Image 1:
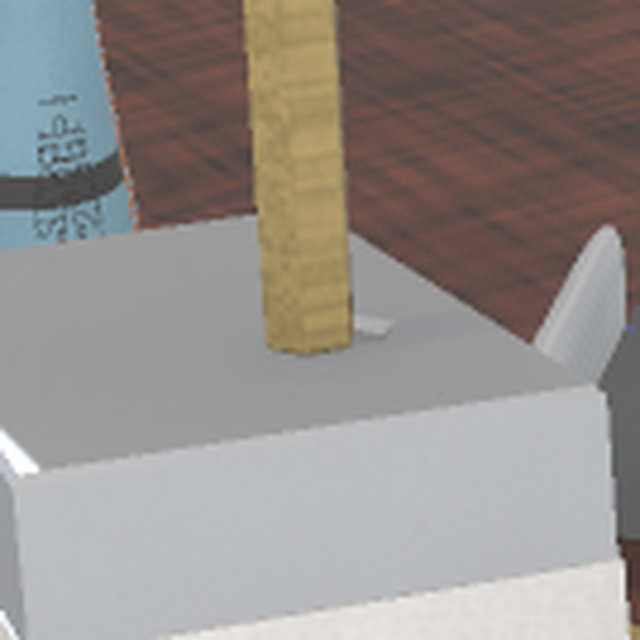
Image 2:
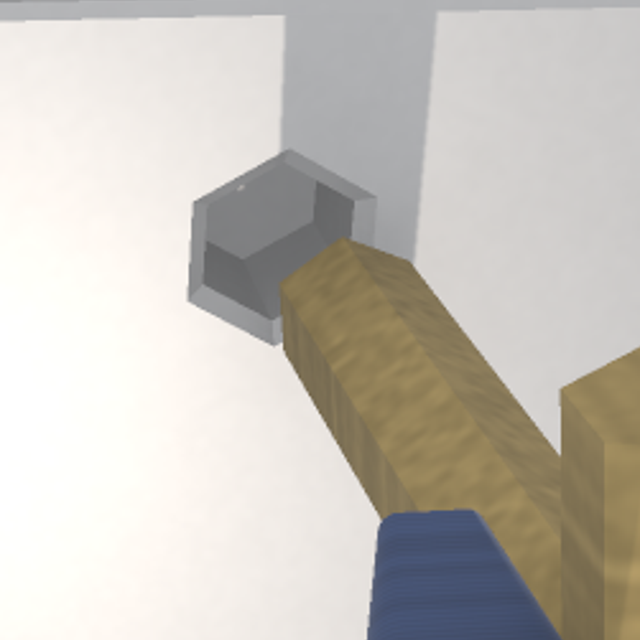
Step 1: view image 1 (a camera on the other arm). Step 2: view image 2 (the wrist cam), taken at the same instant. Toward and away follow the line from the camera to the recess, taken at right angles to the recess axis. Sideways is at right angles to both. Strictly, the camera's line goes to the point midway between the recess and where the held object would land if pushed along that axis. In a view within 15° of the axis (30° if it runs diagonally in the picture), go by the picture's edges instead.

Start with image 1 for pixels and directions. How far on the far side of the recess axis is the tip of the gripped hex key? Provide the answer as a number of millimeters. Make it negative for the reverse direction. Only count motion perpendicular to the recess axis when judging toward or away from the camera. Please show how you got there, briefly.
Image 1: tip at (310, 343), recess at (332, 331)
Image 2: tip at (343, 303), recess at (281, 249)
Let g be the gap along the axis, d the offset away from image 1's camera, and s the offset to the right in image 1
s ≈ -1.7 mm
In image 1 it looks -0.8 mm out along the axis: 0.96 g + 0.27 d = -0.8
In image 2 it looks 3.6 mm out along the axis: 0.43 g - 0.65 d - 0.63 s = 3.6
Solving: g = 0.2 mm, d = -3.7 mm
Answer: -3.7
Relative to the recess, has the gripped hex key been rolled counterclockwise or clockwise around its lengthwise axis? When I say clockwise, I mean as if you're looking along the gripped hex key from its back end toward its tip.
counterclockwise
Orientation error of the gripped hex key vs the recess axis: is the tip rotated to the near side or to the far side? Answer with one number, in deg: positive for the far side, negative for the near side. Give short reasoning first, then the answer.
If it were straight, the gripped hex key would be seen about 74° from end-on
It's seen about 72° from end-on
Its back end leans 74 - 72 = 2° to the near side, so its tip points to the far side
Answer: 2
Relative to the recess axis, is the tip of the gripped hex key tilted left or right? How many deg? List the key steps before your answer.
Tip at (310, 343)
20 mm back along its center line: (294, 75)
If it were straight, that would be at (287, 74)
The difference has a component of 6.4 px right
At about 13.98 px/mm, that's 6.4 / 13.98 = 0.5 mm
Its back end leans asin(0.5 / 20) = 1° that way, so its tip points left
Answer: 1 degree left
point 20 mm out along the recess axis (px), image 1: (310, 66)
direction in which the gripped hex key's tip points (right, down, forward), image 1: [0.08, 0.99, 0.15]
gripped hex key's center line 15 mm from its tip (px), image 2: (436, 442)
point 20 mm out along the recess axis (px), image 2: (383, 442)
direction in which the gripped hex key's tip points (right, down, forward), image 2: [-0.09, -0.48, 0.87]
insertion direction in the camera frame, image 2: [-0.06, -0.49, 0.87]
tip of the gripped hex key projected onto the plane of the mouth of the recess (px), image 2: (342, 301)
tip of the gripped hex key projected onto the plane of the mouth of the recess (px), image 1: (310, 346)
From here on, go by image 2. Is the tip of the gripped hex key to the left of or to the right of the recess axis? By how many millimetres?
1.3 mm right
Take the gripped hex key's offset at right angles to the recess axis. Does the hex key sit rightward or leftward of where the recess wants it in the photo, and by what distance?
Rightward, 1.3 mm
